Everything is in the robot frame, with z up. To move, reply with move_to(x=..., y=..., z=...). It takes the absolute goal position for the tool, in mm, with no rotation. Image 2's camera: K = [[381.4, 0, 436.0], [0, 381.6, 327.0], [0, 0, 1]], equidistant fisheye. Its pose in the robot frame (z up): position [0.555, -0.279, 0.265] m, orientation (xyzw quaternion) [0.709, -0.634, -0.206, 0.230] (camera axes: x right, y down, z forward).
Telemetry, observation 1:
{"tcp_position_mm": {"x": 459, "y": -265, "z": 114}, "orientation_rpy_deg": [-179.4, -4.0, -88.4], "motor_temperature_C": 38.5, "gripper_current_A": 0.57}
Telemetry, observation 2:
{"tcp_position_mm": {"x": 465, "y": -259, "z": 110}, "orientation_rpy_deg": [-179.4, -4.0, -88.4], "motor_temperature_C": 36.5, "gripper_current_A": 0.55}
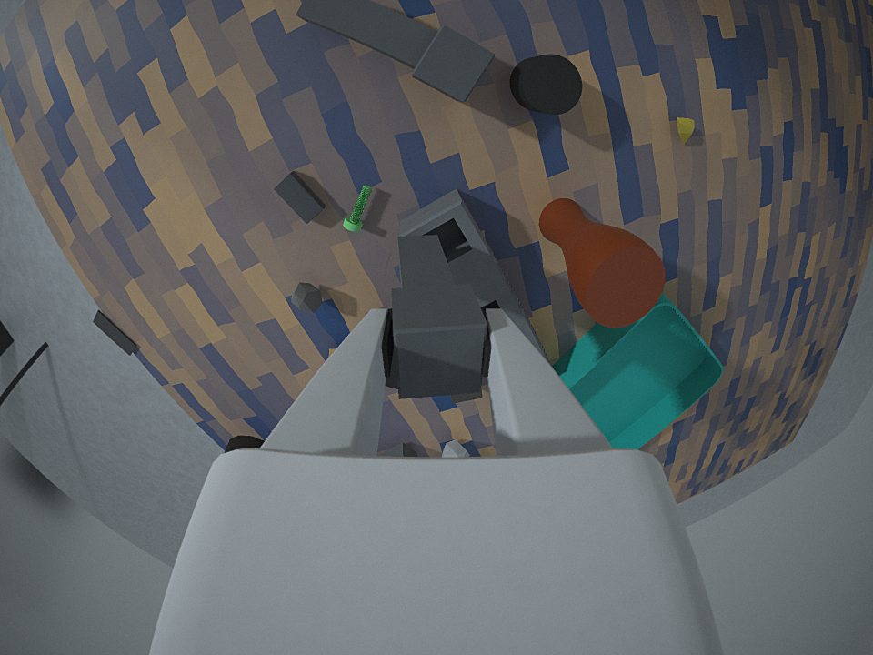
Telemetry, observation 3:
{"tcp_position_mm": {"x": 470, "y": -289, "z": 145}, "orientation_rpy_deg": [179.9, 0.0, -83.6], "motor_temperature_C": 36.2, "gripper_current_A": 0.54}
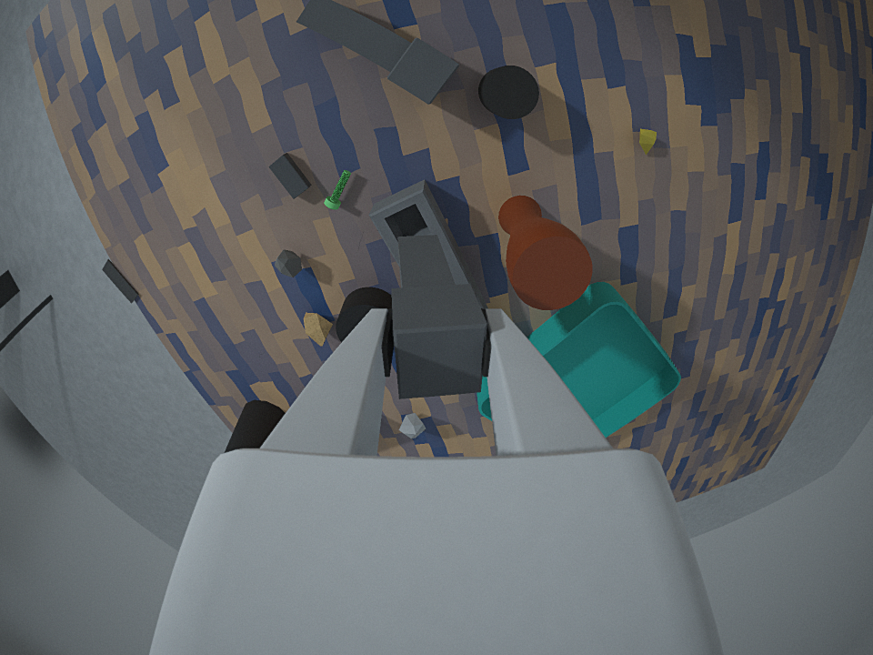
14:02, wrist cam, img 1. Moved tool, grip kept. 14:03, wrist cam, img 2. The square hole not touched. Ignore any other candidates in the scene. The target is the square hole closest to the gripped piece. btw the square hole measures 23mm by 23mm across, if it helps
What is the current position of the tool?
{"x": 470, "y": -289, "z": 145}
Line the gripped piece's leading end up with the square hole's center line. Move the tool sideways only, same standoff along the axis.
move_to(x=470, y=-280, z=145)
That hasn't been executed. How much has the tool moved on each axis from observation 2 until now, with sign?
{"x": 5, "y": -30, "z": 35}
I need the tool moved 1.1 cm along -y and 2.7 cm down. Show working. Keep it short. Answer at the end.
Now at {"x": 470, "y": -289, "z": 145}
Move by {"x": 0, "y": -11, "z": -27}
x: 470 + 0 = 470
y: -289 - 11 = -300
z: 145 - 27 = 118
Final answer: move_to(x=470, y=-300, z=118)
